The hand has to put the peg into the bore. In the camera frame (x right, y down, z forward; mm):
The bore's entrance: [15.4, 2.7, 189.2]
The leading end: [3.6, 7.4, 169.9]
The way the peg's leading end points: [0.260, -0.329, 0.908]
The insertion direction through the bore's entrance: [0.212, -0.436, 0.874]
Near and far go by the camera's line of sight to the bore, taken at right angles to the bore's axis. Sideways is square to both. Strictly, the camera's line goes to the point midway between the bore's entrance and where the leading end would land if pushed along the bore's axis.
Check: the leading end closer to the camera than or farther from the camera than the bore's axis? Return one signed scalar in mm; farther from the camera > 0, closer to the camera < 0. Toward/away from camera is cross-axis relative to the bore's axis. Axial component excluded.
-2.2

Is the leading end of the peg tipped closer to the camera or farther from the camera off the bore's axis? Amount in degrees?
5.3 deg farther

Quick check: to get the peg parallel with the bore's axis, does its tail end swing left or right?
right

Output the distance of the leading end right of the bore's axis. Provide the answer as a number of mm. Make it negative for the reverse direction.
-8.3
